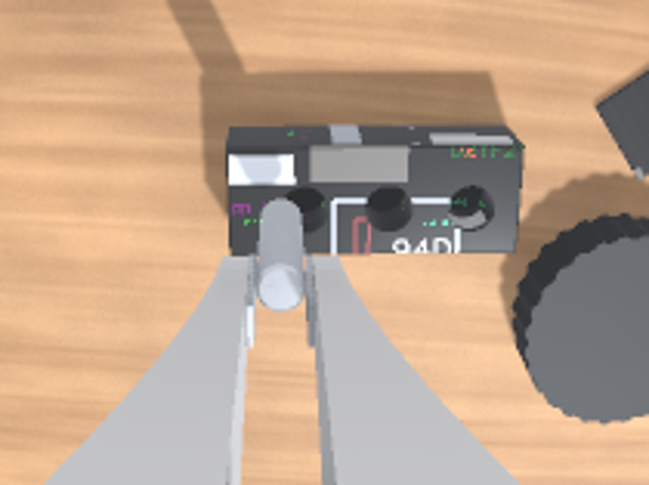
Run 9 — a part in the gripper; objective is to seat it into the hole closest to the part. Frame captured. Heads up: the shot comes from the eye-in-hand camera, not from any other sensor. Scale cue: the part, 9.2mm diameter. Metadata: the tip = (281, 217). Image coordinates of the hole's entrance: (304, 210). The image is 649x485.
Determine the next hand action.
Tilt the part's rear end 3.7 deg further from the camera, pivoting on its tip. Move the part 5.5 mm to the right and 2.3 mm further from the camera. Then slide it straight in.

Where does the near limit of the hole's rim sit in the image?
(303, 187)

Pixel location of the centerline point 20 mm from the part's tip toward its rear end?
(280, 246)

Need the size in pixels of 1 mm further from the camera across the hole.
4.0

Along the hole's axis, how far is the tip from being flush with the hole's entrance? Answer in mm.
10.2 mm

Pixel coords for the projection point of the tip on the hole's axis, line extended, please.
(305, 226)

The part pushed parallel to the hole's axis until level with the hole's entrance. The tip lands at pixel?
(281, 202)
